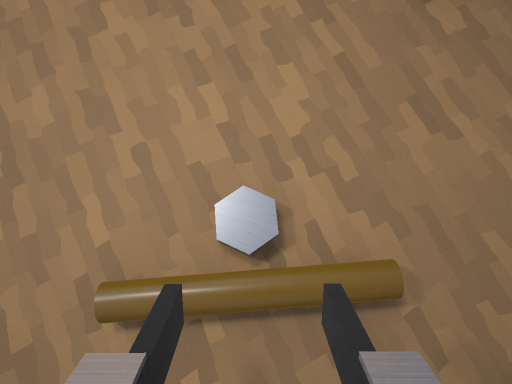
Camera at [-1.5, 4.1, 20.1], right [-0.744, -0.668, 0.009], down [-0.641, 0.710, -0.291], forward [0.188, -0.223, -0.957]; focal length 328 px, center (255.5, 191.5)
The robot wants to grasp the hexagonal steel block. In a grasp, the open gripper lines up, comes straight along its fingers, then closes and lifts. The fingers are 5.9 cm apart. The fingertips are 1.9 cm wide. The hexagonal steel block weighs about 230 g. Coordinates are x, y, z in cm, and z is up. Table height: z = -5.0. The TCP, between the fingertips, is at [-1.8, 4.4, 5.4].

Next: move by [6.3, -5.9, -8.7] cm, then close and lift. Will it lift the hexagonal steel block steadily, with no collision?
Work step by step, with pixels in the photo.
Open fingertips: [203, 178] and [282, 178]
Their height above the table: 1.7 cm
Way in: clear.
The fingers overlap it by 0.6 cm from their tips.
They meet a corner or a slope.
That's too steep for friction to hold.
Answer: No.

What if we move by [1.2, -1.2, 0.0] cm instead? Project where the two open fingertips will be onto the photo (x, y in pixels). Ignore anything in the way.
[183, 263] and [318, 263]

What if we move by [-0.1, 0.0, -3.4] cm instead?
[197, 302] and [310, 302]
